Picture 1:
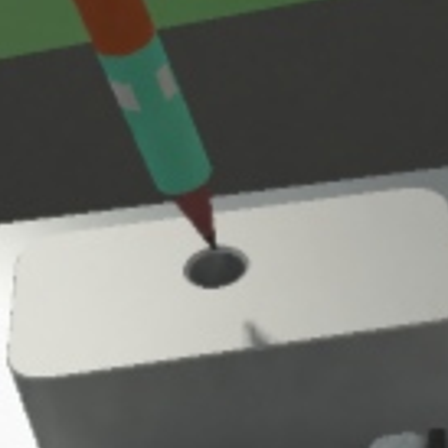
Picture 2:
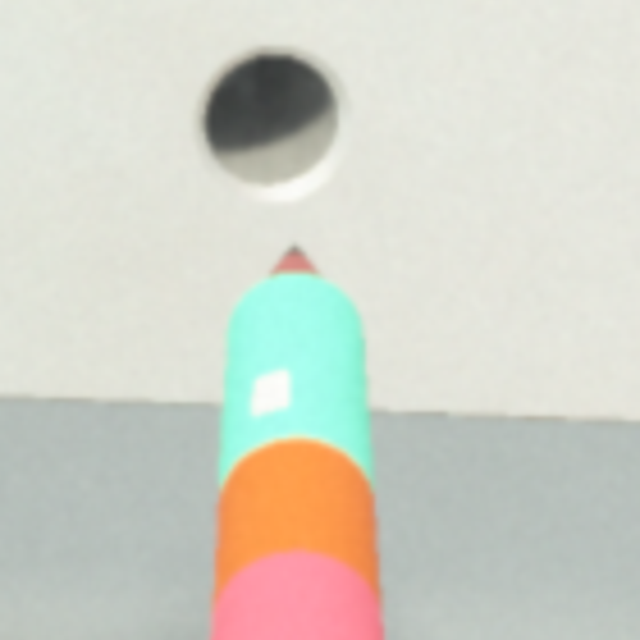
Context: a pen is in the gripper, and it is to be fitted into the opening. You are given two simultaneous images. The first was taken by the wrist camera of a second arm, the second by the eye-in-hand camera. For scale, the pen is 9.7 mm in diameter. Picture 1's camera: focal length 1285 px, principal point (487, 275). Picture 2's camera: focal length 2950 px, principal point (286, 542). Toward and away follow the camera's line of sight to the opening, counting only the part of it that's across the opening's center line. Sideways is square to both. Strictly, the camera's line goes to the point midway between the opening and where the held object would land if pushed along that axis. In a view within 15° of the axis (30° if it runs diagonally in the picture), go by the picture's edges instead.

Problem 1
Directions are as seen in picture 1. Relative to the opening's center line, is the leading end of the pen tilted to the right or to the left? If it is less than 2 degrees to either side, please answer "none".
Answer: Right
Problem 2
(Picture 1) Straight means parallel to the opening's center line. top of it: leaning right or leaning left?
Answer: left
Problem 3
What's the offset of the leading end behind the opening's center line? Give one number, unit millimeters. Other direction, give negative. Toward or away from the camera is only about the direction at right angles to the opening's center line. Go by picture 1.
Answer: -7.1
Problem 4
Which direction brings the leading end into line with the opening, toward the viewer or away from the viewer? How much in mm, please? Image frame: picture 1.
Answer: 7.1 mm away
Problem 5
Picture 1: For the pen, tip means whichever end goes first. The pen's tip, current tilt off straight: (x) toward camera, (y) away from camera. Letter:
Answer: y
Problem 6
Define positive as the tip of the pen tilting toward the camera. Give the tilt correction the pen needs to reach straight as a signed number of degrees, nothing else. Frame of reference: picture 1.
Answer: 2
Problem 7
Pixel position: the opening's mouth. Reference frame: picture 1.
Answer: (216, 266)
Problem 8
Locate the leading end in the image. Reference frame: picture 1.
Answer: (214, 248)
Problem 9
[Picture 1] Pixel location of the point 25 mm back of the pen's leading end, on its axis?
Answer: (170, 144)
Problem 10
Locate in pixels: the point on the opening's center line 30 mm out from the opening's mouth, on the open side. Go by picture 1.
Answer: (191, 138)
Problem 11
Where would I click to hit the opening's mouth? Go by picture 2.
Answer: (273, 124)
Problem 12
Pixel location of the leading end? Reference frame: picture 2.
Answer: (294, 251)
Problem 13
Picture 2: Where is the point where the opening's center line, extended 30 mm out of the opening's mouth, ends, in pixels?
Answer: (340, 241)
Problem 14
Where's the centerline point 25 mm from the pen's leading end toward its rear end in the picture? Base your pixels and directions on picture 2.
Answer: (295, 375)
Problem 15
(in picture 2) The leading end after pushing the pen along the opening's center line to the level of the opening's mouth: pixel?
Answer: (273, 211)
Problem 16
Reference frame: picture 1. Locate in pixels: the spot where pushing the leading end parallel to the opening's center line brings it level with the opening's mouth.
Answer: (222, 290)
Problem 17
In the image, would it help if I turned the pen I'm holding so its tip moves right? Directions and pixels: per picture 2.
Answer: No
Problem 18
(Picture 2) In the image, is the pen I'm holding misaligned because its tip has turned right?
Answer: Yes
